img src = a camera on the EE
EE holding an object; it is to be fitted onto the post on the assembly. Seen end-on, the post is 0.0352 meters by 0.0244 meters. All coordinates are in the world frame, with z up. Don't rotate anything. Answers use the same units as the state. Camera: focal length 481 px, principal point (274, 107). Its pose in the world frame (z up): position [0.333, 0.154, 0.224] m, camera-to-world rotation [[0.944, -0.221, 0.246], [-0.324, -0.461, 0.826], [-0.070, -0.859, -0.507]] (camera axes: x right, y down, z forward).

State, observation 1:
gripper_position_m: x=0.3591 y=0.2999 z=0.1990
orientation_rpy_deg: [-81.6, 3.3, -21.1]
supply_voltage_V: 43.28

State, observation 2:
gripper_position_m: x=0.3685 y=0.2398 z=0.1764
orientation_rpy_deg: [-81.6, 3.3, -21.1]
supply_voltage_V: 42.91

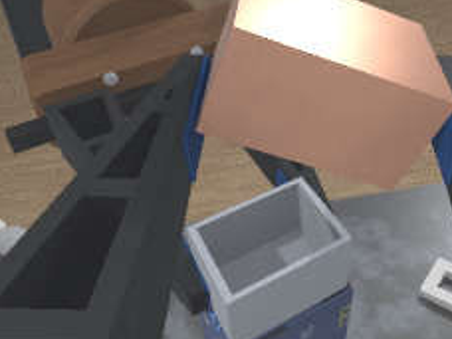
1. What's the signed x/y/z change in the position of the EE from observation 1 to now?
x=0.0094 y=-0.0601 z=-0.0226
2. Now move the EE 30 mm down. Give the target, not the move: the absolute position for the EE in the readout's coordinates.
x=0.3685 y=0.2398 z=0.1464
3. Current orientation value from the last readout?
[-81.6, 3.3, -21.1]
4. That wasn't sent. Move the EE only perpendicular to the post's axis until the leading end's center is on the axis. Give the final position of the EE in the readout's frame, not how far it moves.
x=0.3605 y=0.2381 z=0.1761
